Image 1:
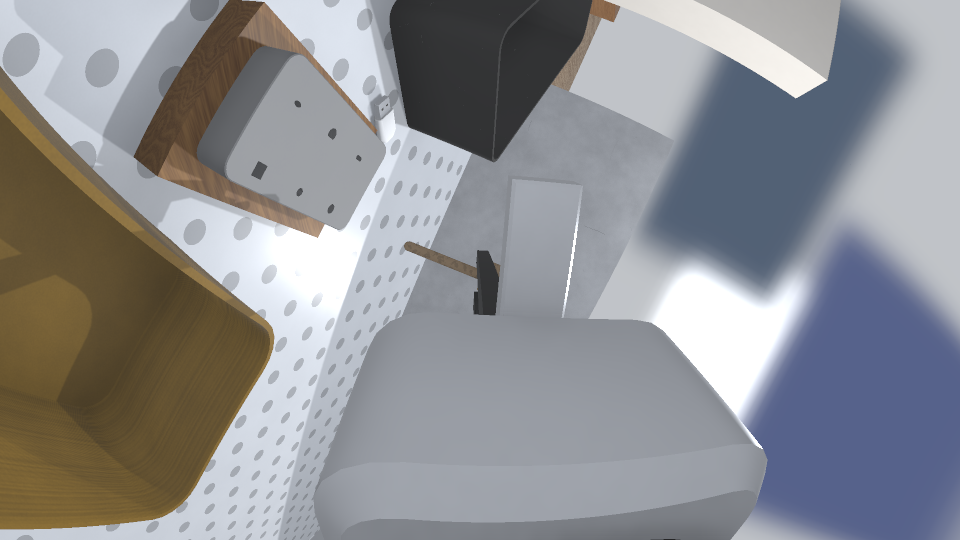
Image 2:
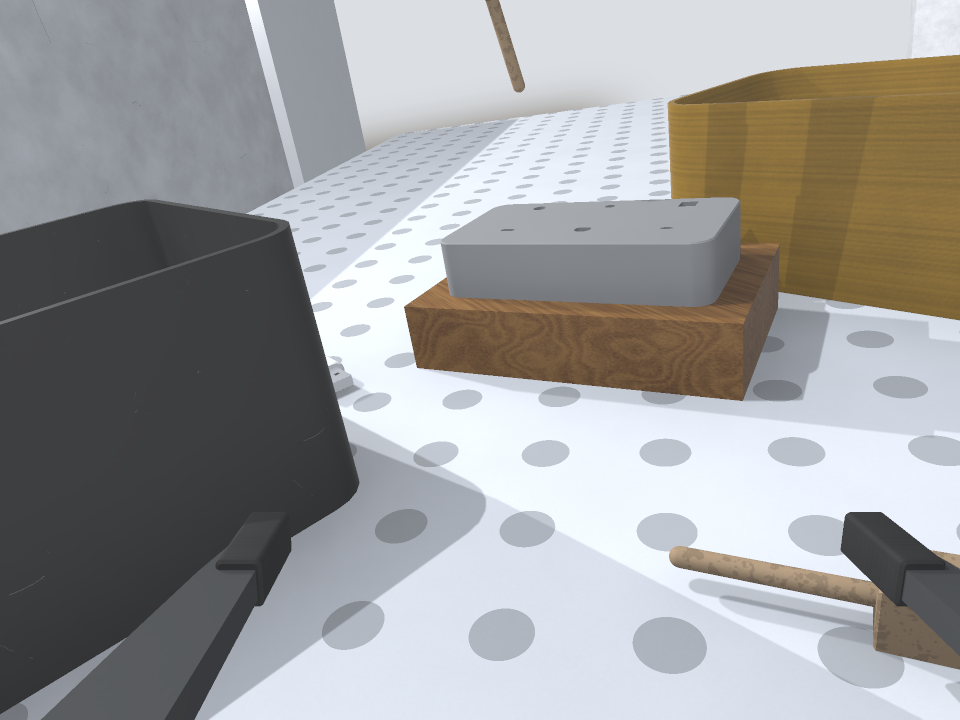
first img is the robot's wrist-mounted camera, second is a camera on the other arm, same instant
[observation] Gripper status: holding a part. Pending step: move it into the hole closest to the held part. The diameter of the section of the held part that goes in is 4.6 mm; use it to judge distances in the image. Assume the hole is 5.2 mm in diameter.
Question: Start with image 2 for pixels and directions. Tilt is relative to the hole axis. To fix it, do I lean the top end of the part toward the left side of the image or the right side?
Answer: Right side
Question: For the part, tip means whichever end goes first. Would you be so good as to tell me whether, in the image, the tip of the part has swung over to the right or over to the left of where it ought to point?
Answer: It has swung 11° over to the right.
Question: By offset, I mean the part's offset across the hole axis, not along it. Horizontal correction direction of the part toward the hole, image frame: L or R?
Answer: R
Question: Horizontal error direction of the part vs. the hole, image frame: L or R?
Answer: L
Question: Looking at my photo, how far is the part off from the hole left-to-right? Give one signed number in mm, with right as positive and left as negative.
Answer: -1.9 mm
